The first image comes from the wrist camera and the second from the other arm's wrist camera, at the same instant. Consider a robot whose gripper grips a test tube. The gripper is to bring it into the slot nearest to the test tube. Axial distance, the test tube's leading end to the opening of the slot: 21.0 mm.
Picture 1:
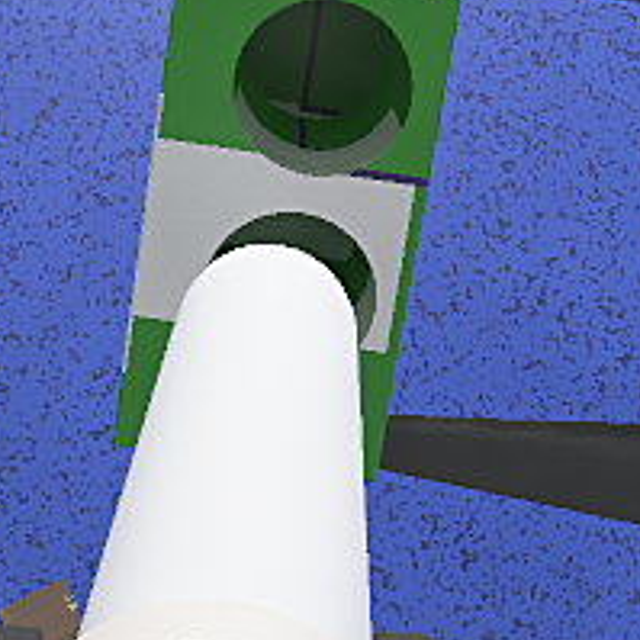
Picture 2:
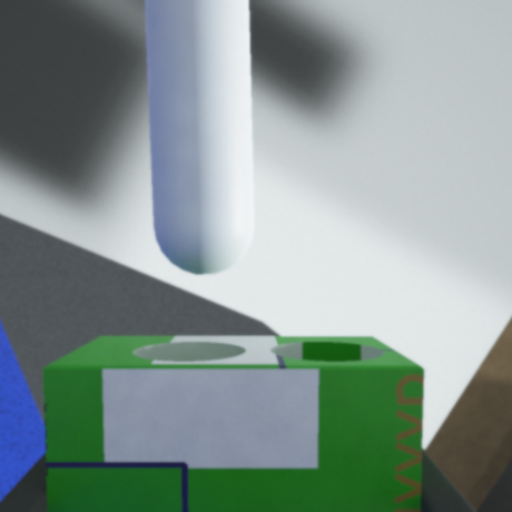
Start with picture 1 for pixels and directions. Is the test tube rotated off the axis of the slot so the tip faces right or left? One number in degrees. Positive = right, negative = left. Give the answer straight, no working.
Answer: 2
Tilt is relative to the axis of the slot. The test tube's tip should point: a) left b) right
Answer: a
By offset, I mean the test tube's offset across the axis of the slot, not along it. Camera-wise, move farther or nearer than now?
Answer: Farther
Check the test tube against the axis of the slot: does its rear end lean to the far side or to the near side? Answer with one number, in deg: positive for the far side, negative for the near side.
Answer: 1
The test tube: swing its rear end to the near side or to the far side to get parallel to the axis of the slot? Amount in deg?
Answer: 1° to the near side
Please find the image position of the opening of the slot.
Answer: [289, 297]
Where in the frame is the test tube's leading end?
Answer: [269, 307]
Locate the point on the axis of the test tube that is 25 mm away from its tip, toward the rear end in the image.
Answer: [262, 361]
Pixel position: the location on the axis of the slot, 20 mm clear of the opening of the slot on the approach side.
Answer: [289, 332]
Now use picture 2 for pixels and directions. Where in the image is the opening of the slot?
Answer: [190, 350]
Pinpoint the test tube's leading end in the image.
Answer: [205, 274]
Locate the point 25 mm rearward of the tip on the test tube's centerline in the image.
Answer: [202, 185]
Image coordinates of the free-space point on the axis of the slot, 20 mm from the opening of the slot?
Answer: [189, 278]
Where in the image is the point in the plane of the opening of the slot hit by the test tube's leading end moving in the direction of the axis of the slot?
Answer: [205, 348]
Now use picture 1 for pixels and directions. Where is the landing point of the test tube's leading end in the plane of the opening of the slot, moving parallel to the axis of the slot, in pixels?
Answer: [271, 271]
